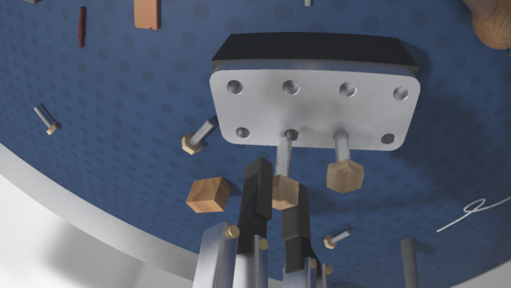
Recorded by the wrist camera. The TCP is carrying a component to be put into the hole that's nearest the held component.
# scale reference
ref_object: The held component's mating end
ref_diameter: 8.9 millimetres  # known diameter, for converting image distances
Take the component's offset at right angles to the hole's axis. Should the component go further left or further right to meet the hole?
right
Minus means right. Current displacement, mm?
3 mm
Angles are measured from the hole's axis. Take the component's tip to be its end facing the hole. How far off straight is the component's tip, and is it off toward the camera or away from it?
3.0°, away from the camera
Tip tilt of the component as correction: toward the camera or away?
As correction, the tip should be tilted 3.0° toward the camera.
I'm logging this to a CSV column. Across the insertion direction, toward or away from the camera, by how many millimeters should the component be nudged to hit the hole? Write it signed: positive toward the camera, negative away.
4
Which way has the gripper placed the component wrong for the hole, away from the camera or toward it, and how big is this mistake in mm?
Away from the camera, 4 mm.
